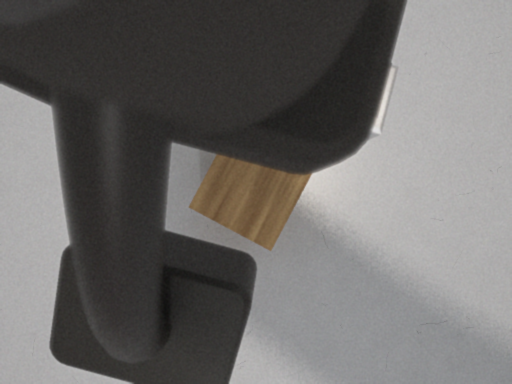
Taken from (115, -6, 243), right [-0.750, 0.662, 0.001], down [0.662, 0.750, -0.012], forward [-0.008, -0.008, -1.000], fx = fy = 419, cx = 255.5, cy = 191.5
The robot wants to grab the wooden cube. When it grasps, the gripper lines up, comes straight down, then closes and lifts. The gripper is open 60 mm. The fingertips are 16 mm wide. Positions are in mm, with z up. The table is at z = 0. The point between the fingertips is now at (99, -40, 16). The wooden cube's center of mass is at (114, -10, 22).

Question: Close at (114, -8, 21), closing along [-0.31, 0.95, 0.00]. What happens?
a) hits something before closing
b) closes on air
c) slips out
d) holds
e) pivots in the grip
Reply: d
